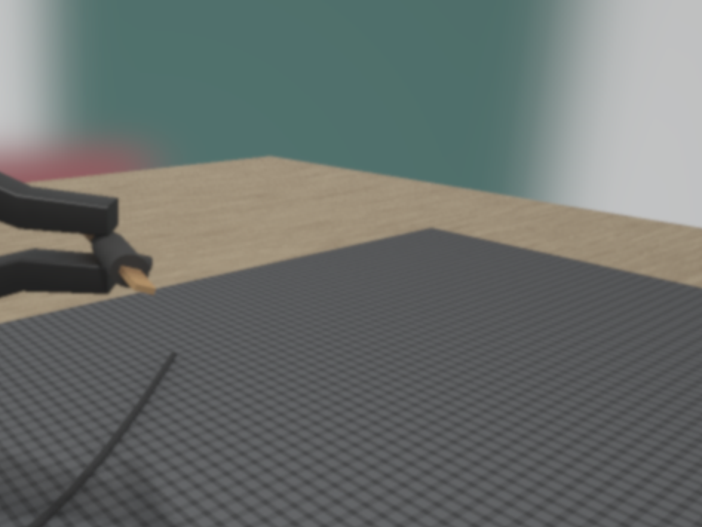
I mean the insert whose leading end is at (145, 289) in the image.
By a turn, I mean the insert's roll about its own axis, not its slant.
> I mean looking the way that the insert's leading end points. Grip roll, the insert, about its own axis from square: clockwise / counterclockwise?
Counterclockwise
